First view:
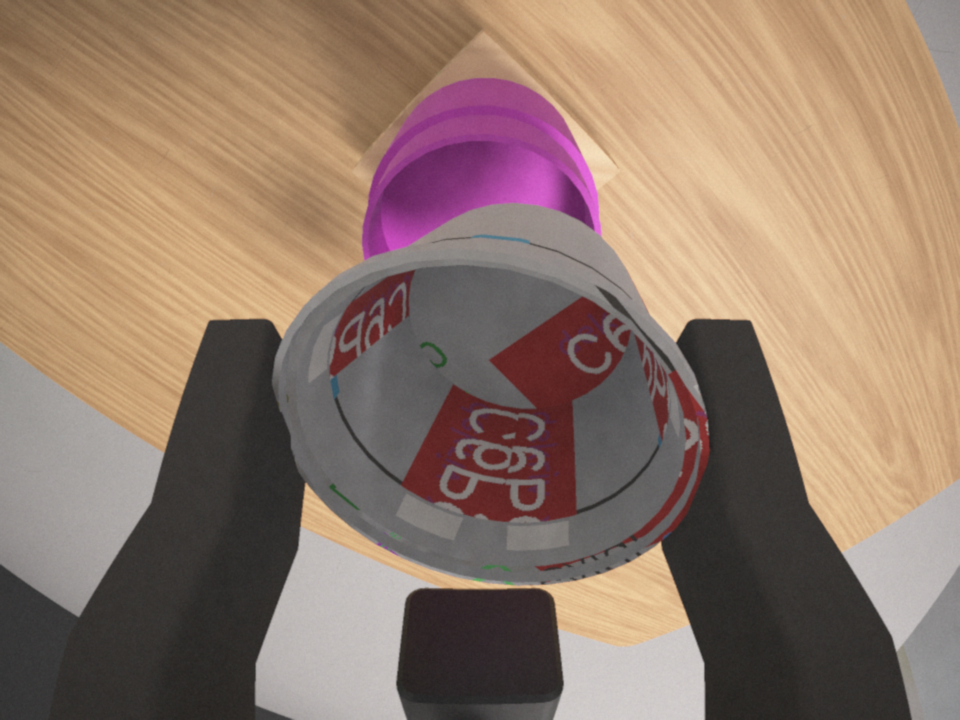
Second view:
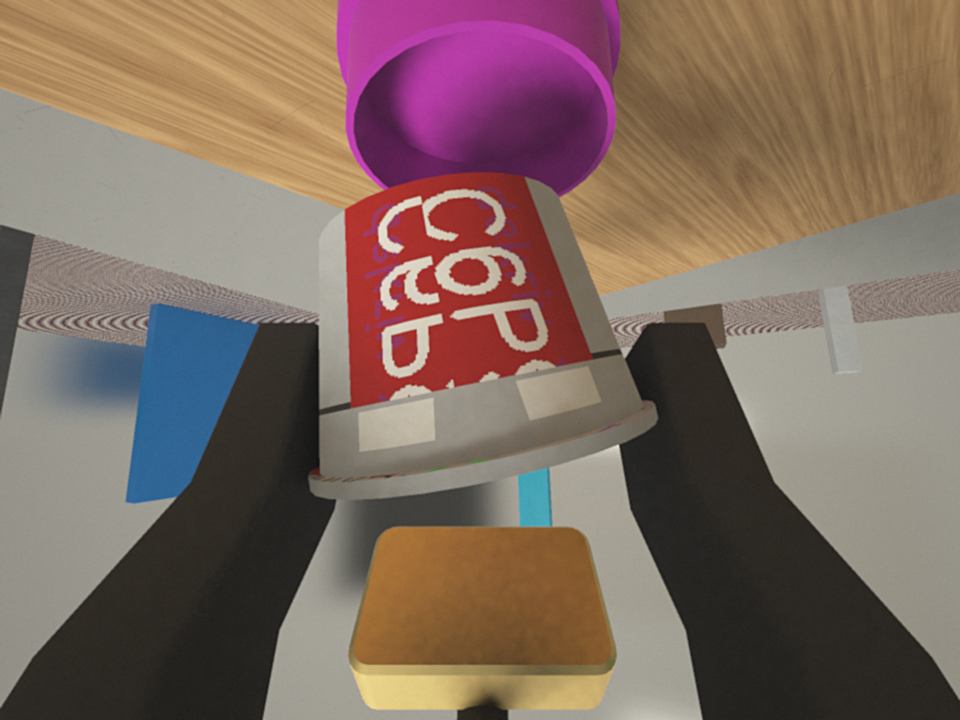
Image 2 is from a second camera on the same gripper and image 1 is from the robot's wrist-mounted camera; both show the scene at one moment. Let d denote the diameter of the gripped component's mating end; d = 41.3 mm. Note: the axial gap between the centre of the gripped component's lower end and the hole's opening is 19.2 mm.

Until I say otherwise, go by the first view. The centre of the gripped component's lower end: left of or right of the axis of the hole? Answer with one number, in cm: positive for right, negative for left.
0.7
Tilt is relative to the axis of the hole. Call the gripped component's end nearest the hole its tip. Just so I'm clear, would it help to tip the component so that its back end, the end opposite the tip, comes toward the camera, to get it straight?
No
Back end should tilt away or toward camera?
away
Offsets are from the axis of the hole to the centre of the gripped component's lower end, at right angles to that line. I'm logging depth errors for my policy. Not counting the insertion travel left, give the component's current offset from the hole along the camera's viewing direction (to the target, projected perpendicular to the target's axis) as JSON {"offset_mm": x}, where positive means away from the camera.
{"offset_mm": 3}
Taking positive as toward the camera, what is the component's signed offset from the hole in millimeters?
-3 mm
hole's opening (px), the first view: (481, 250)
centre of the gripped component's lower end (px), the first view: (518, 317)
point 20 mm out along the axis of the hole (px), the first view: (478, 306)
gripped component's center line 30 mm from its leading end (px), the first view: (485, 432)
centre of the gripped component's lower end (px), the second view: (444, 239)
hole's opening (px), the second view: (480, 150)
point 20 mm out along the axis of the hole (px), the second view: (483, 249)
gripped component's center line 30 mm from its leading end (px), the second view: (478, 408)
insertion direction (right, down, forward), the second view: [-0.02, -0.98, 0.17]
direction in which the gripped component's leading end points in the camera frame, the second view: [-0.20, -0.98, 0.07]
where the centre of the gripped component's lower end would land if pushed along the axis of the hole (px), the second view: (443, 142)
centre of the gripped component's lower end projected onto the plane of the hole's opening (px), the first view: (515, 262)
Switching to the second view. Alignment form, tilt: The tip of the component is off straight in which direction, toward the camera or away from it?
The tip is off straight by 5° toward the camera.
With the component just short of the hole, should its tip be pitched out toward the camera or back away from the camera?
Back away from the camera
